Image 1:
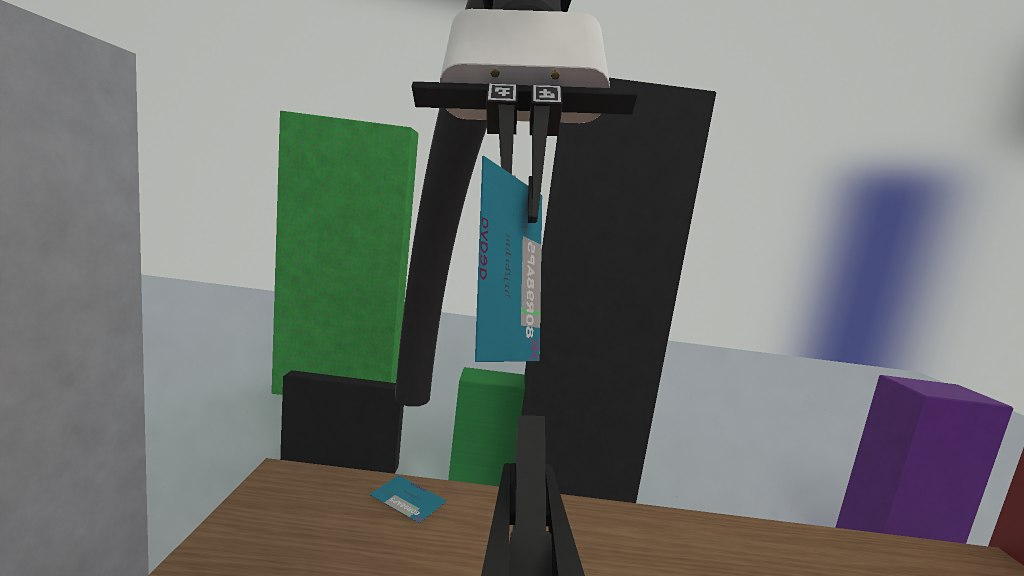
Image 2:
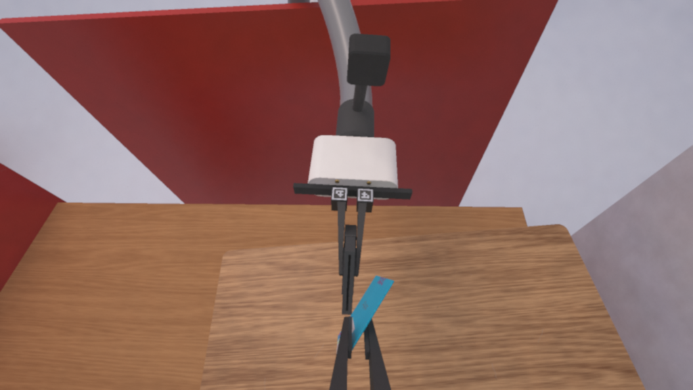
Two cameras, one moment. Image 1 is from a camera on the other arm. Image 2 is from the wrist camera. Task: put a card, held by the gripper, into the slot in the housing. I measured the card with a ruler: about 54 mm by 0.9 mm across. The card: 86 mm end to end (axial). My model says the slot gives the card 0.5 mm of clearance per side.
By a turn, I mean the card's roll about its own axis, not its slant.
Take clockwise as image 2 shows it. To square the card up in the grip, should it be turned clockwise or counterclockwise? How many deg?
counterclockwise, 31°
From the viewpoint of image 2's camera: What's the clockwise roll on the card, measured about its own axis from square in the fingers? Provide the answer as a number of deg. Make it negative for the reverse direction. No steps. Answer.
31
